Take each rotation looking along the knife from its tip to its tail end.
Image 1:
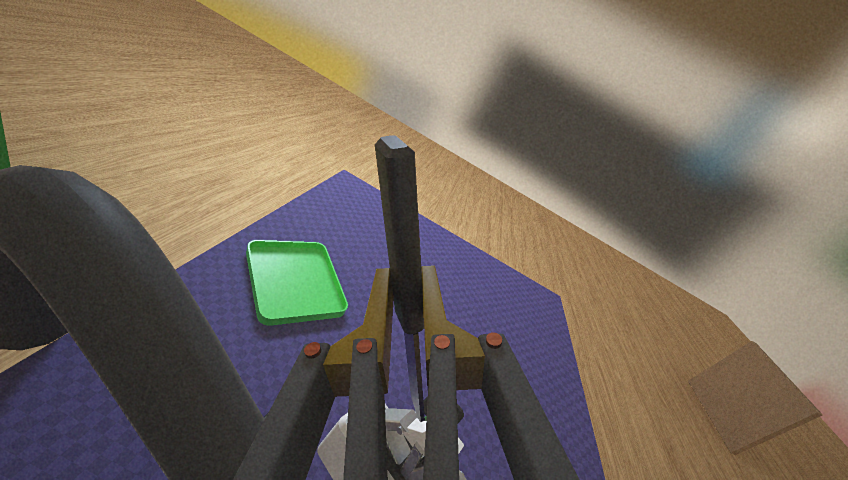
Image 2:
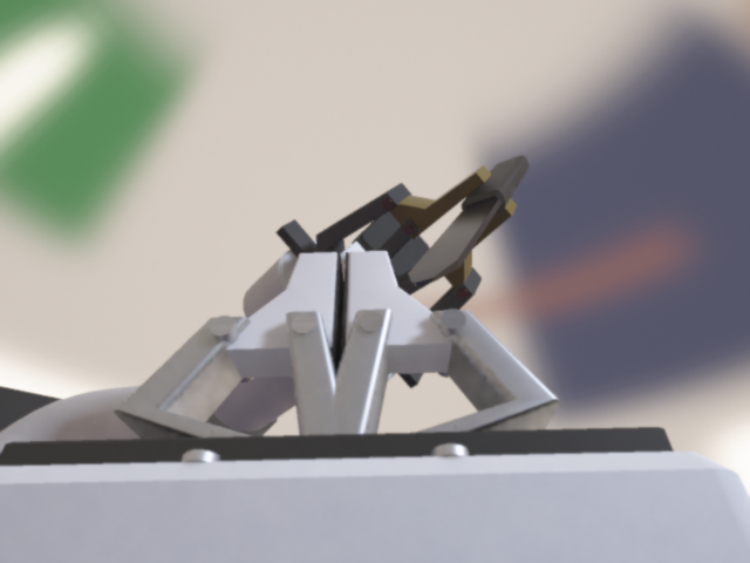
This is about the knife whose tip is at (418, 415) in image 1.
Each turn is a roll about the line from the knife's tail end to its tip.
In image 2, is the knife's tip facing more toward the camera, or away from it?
Toward

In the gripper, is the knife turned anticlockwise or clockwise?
Clockwise
